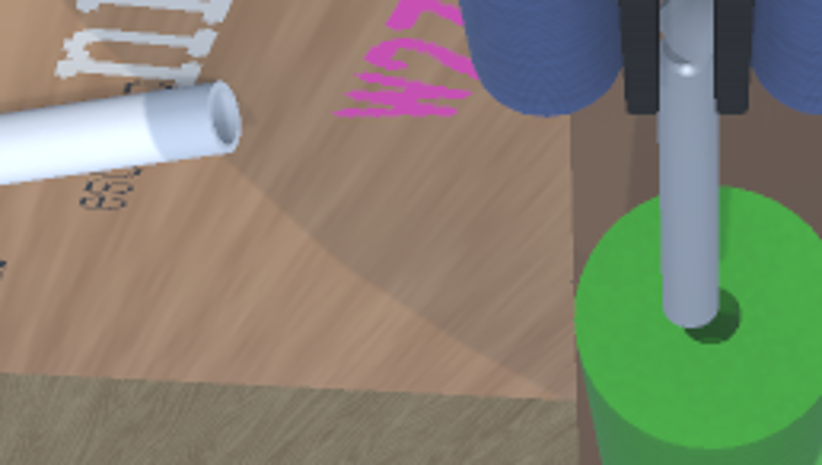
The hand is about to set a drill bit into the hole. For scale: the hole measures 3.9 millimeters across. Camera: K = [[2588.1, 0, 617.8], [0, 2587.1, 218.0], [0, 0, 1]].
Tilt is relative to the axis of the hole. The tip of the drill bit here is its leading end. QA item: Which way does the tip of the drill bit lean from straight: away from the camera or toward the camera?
The tip leans 21.7° toward the camera.

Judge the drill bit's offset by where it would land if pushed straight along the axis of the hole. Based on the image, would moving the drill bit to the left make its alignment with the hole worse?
Yes

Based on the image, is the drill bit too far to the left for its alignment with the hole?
Yes

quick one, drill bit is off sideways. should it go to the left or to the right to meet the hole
to the right

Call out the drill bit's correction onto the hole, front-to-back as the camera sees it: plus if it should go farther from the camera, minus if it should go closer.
+2 mm

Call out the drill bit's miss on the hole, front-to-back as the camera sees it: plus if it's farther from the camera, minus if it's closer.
-2 mm

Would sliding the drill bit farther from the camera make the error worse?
No
